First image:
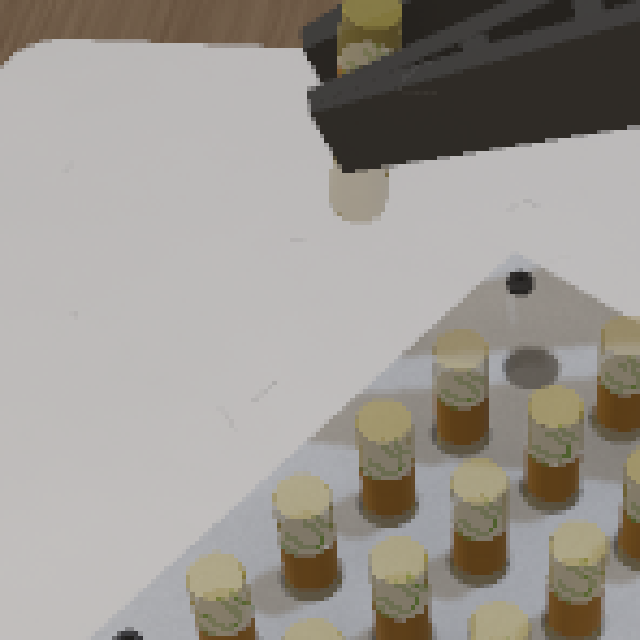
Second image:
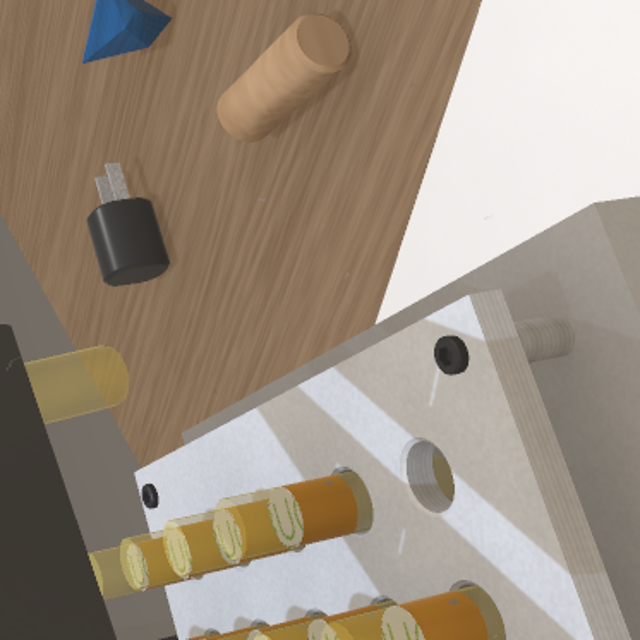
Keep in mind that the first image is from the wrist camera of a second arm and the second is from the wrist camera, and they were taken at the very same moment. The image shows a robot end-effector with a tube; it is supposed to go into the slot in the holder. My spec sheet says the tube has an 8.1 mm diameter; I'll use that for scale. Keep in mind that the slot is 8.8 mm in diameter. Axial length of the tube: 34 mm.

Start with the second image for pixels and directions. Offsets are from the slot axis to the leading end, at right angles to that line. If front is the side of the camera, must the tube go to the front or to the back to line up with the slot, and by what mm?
To the front, 17 mm.

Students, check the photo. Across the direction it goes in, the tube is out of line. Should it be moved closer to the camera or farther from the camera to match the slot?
Closer

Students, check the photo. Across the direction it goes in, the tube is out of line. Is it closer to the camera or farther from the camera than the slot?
Farther

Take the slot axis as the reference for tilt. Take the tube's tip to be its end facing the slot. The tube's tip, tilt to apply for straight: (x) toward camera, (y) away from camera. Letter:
x

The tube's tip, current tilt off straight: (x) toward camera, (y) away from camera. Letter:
y

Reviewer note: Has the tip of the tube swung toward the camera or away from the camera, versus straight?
The tip has swung 5° away from the camera.

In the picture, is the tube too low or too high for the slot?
It's too high in the picture.

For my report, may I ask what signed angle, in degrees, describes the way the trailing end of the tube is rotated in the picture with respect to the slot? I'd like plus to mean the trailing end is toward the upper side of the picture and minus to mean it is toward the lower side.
-4°
